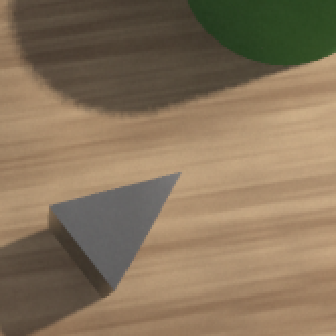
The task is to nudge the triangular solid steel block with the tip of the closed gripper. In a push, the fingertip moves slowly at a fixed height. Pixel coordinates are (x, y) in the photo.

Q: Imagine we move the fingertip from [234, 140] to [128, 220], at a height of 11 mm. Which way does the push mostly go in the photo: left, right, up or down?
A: left

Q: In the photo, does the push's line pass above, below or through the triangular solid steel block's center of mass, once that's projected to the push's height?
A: Through it

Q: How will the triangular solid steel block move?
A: It slides along with almost no turn.
